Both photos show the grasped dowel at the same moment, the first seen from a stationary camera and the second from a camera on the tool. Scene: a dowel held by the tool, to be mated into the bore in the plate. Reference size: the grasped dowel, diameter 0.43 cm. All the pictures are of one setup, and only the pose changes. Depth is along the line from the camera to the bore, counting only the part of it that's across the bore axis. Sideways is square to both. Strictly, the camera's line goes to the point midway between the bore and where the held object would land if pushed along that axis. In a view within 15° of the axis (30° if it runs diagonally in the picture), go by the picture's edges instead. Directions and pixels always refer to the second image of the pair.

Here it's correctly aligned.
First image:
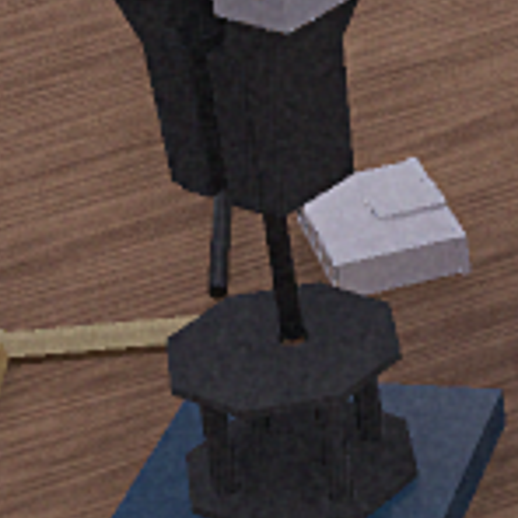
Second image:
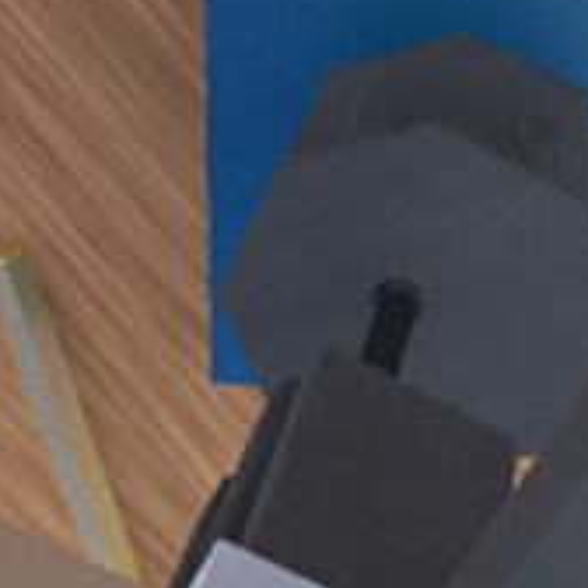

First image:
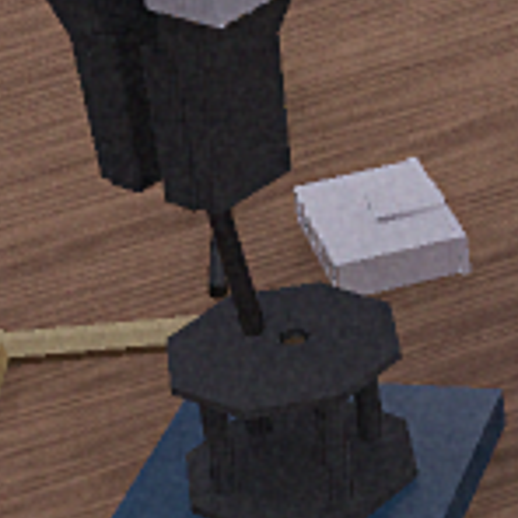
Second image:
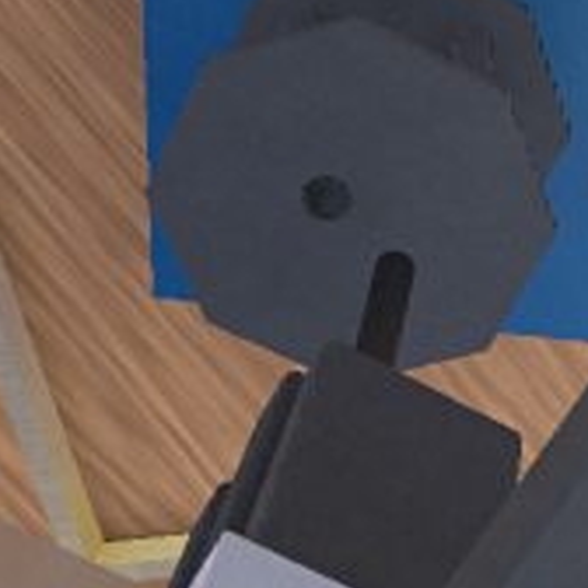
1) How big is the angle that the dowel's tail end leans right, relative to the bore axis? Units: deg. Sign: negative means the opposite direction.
3
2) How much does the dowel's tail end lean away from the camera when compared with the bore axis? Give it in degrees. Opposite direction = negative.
6
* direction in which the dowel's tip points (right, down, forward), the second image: [0.03, -0.53, 0.85]

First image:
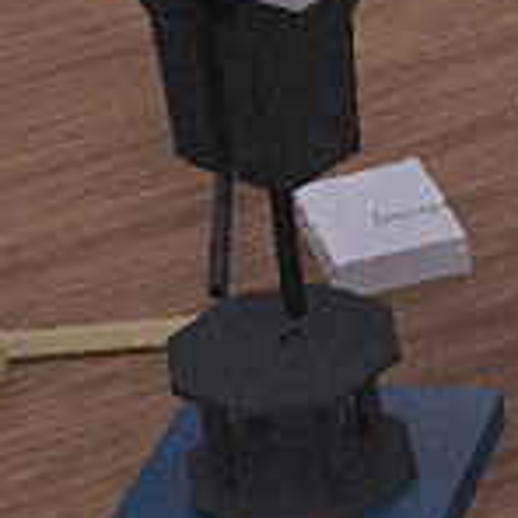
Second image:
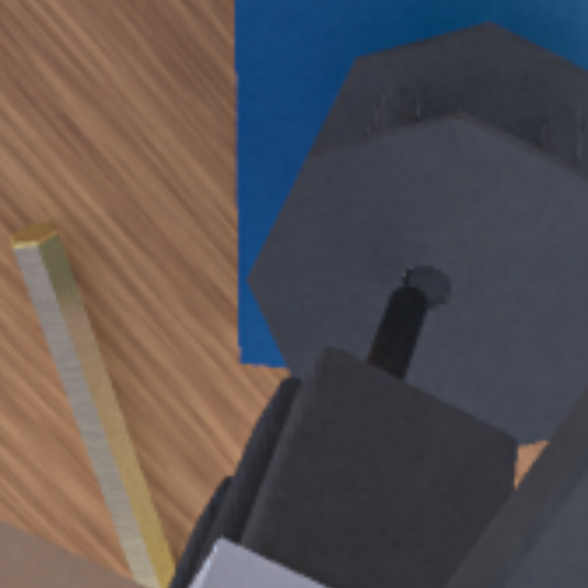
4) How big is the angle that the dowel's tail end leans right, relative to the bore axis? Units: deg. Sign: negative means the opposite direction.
-2
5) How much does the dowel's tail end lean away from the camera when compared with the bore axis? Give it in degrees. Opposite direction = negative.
0
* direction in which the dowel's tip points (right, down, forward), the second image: [0.08, -0.43, 0.90]

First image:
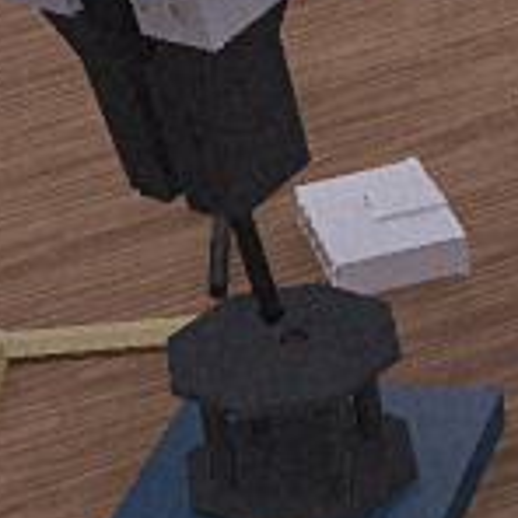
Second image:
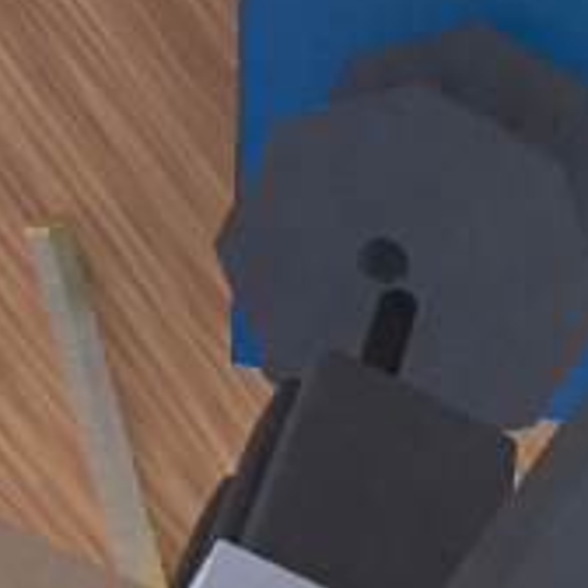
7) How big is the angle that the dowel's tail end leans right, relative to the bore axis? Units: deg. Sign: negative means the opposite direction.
7
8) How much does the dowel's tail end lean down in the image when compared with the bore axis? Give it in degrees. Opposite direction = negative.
6
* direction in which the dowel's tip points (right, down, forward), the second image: [0.04, -0.42, 0.91]

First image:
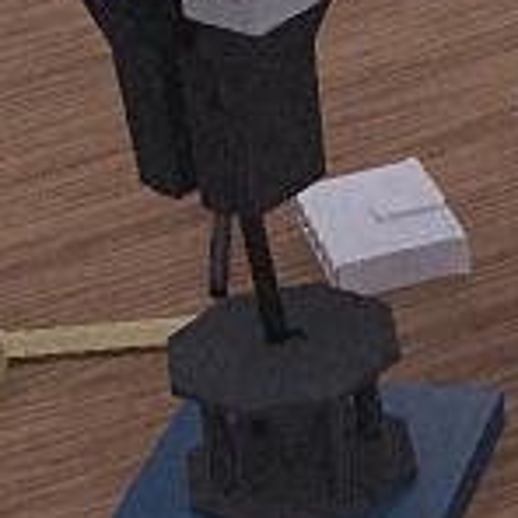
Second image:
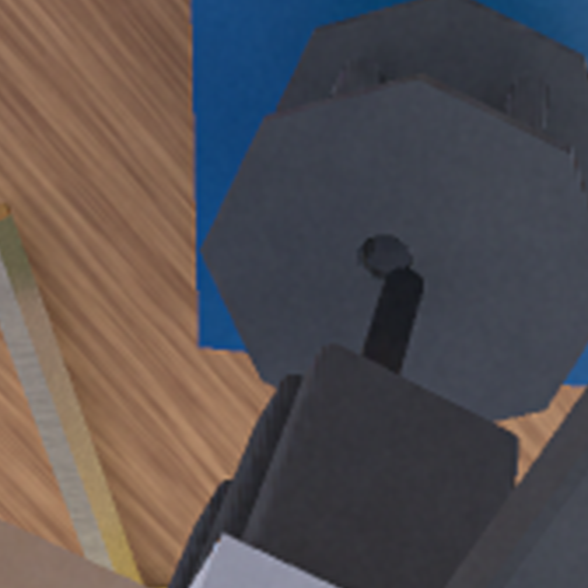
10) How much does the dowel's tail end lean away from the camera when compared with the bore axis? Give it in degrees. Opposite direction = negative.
4
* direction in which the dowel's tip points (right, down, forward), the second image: [0.06, -0.48, 0.88]

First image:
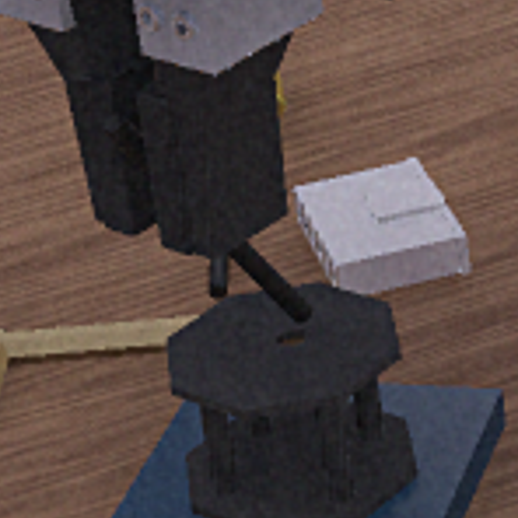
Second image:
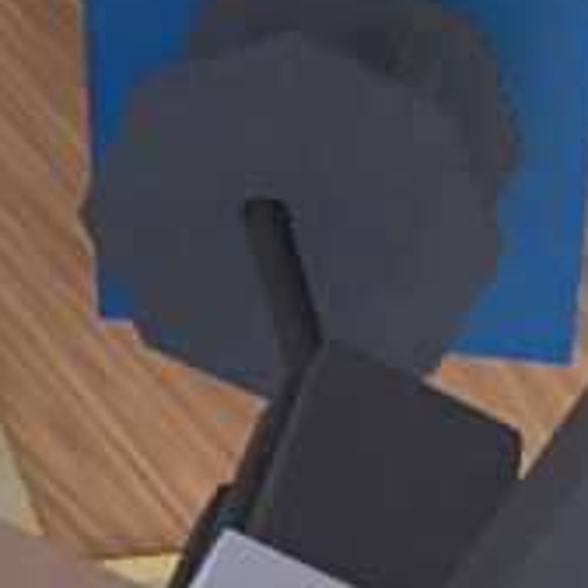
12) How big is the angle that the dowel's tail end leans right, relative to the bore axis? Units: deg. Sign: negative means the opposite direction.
30
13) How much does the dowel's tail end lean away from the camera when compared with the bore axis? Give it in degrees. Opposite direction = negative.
10
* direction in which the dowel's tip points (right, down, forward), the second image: [-0.34, -0.70, 0.63]
